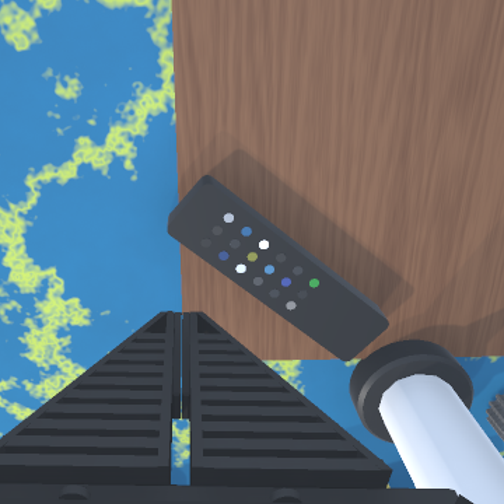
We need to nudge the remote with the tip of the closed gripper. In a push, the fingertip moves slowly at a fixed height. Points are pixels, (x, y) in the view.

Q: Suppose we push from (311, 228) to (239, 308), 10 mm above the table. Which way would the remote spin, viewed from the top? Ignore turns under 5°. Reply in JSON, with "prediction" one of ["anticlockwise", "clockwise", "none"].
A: {"prediction": "anticlockwise"}
